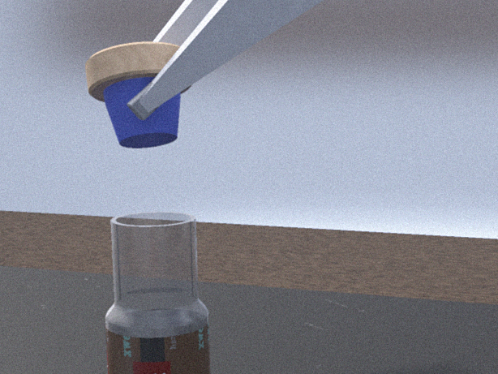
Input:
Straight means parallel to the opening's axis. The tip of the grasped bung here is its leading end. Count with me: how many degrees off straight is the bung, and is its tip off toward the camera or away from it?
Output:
20 degrees, toward the camera.
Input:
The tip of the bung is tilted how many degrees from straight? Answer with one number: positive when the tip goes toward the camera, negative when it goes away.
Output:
+20°
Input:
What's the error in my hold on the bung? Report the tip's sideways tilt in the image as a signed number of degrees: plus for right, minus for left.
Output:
5°
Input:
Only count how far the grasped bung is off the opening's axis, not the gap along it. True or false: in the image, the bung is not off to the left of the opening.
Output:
False
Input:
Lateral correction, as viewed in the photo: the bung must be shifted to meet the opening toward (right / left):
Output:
Right
